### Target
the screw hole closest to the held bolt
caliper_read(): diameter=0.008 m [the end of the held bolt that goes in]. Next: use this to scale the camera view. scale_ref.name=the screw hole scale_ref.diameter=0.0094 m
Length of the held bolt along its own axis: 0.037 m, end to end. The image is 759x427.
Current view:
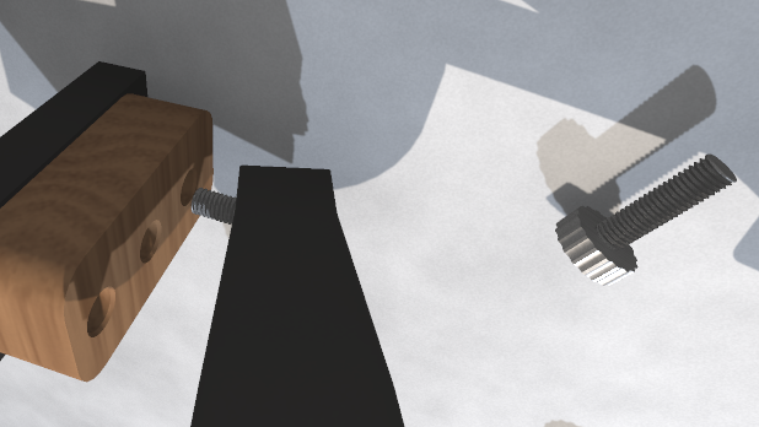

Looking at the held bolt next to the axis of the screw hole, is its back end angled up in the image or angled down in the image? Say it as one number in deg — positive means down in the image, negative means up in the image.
2
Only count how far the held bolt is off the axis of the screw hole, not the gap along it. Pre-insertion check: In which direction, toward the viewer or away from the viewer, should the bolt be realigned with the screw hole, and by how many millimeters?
Toward the viewer, 3.7 mm
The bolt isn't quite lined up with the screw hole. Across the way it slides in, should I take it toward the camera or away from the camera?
toward
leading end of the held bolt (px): (196, 200)
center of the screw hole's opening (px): (189, 187)
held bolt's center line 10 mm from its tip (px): (228, 209)
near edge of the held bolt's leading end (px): (191, 199)
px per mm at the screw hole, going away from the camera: 1.2
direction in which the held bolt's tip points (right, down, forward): [-0.94, -0.24, 0.24]
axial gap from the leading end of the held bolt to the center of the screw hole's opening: 1.9 mm
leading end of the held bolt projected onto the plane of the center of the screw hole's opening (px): (190, 198)
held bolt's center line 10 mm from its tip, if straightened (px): (229, 208)
